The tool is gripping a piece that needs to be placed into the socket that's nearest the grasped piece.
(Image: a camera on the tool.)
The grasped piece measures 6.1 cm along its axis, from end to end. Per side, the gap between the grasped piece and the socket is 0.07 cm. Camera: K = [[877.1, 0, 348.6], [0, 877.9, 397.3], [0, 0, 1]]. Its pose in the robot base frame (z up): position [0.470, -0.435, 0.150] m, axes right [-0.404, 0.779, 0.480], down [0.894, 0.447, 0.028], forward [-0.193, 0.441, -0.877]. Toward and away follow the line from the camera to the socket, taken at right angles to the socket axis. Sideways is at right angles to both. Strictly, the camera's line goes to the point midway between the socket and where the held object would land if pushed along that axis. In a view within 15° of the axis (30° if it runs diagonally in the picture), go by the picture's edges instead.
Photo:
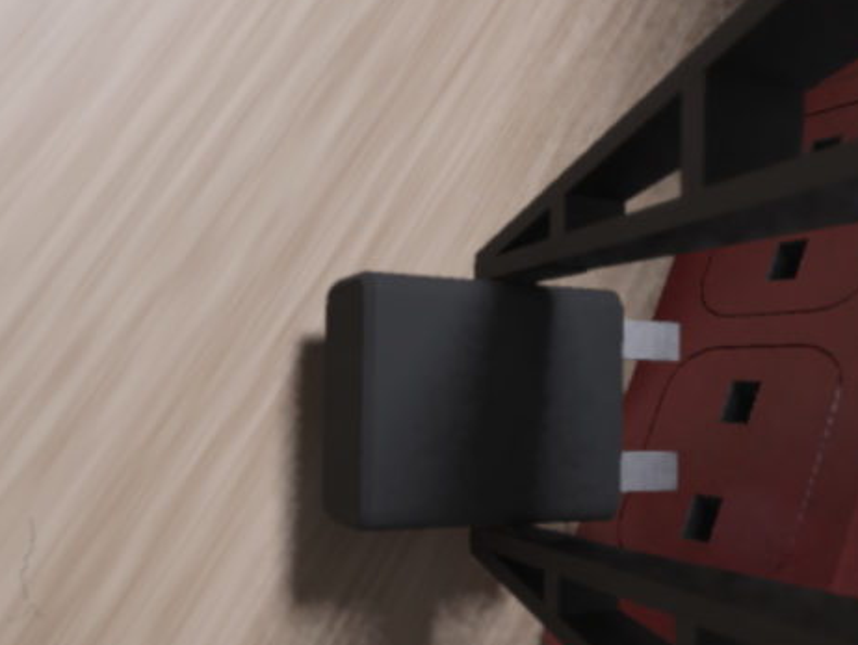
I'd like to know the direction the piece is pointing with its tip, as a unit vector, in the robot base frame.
[-0.43, 0.90, 0.11]

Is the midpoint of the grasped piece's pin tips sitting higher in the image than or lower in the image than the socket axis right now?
higher

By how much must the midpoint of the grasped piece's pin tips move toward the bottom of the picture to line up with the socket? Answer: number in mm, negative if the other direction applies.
3.0

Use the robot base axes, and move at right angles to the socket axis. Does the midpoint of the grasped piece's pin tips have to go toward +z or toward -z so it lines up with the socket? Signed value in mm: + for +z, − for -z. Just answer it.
3.2

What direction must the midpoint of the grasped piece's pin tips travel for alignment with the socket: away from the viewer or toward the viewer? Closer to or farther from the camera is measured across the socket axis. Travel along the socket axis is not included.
toward

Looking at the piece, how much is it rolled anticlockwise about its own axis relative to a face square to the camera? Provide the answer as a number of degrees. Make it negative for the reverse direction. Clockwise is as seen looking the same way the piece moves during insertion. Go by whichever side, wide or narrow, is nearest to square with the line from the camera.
0

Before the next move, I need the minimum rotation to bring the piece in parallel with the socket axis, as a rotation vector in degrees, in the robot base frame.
[-6, 0, -24]

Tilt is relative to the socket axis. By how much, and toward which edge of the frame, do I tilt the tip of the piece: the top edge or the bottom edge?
25° toward the bottom edge

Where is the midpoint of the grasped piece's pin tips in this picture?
x=671, y=406

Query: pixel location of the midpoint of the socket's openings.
x=720, y=459

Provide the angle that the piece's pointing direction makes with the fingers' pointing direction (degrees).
90°

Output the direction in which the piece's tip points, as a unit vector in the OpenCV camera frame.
[0.92, 0.02, 0.38]

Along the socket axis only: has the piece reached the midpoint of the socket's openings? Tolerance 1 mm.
no

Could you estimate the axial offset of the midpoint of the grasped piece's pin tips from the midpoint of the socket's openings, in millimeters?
11.9 mm

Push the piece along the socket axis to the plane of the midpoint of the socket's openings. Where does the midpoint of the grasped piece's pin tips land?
x=713, y=434
